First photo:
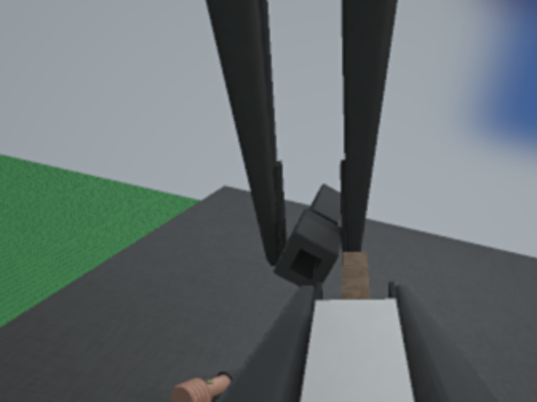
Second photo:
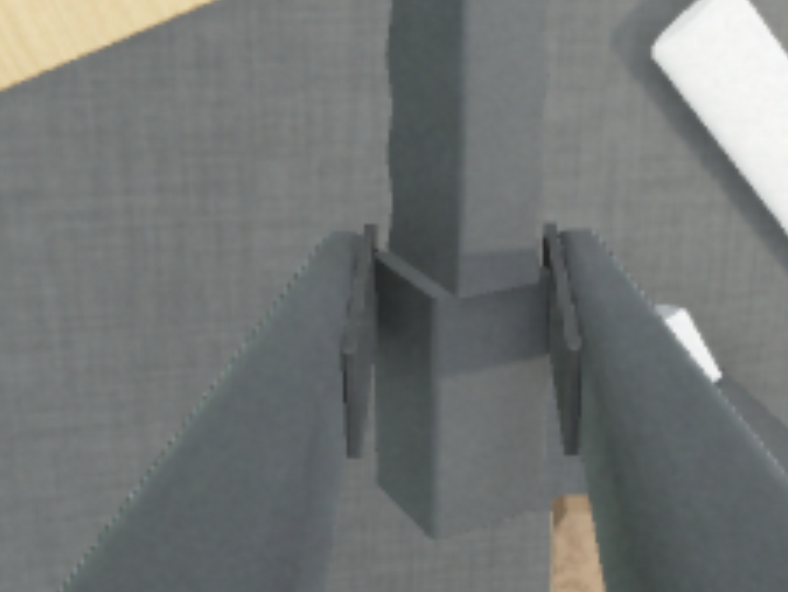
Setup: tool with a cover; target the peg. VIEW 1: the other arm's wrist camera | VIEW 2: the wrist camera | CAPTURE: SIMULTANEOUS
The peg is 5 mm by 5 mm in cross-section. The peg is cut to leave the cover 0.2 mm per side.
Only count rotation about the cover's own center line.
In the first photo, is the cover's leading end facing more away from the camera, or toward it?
toward

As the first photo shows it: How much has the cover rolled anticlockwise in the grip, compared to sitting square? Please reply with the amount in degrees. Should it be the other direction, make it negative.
-30
